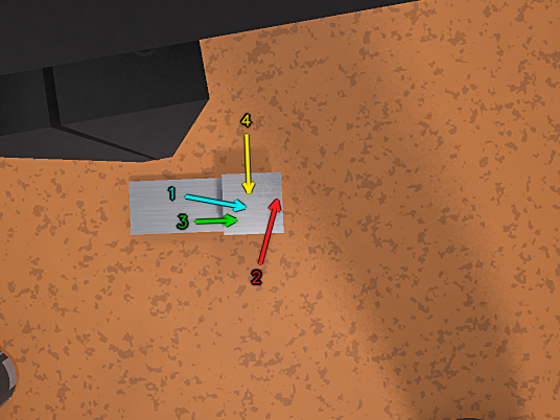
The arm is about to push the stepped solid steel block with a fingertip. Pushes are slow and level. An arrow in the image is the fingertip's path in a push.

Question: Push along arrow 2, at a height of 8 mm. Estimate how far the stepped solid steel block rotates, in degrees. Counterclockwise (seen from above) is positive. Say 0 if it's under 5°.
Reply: 36
